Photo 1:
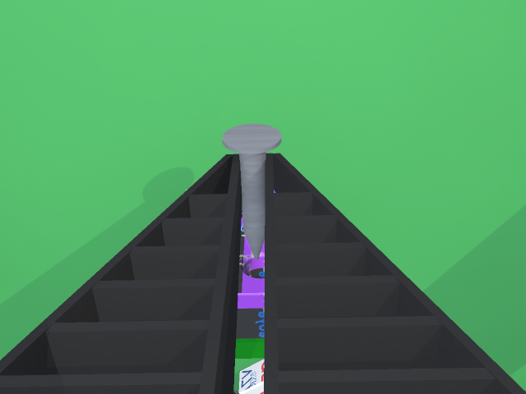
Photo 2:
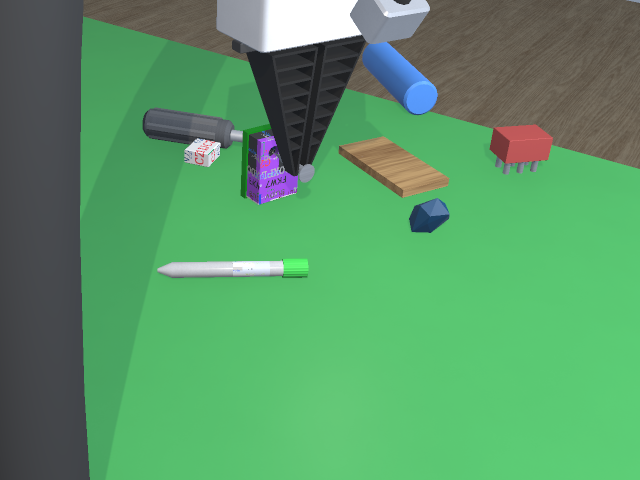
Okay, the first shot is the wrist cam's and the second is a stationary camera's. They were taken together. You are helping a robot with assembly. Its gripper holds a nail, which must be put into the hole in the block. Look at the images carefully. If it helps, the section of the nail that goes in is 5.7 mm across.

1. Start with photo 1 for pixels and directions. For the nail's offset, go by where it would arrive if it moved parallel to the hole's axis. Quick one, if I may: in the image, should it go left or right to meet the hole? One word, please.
right
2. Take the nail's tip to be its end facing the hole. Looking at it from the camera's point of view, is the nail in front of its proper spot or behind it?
behind
